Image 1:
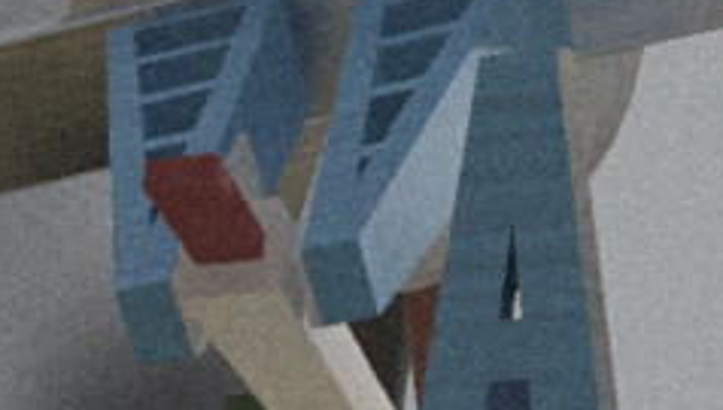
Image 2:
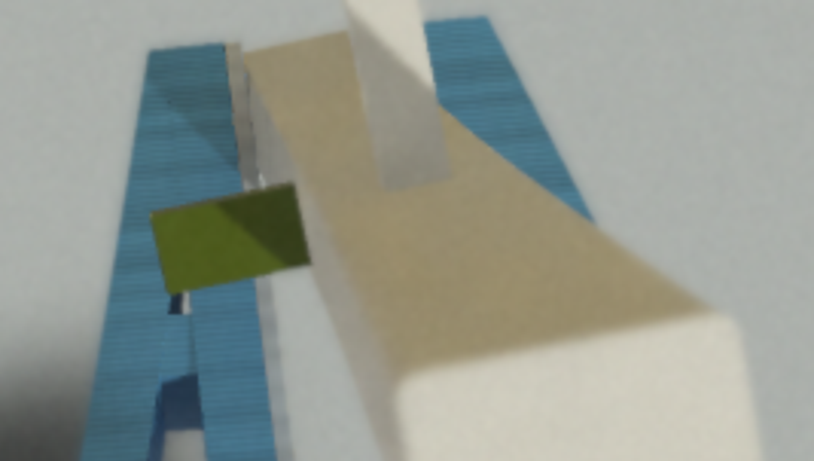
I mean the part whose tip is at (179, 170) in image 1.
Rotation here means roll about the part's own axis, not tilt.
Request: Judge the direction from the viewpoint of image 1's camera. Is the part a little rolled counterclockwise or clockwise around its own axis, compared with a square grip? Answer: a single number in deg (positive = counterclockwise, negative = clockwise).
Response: -6.9

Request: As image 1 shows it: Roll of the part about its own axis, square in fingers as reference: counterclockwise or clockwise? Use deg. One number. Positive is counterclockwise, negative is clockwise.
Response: -6.9

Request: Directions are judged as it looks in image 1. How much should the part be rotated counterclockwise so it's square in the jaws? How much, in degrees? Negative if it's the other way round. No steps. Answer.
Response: 6.9

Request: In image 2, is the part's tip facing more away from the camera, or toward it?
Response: away

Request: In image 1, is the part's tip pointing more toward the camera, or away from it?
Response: toward
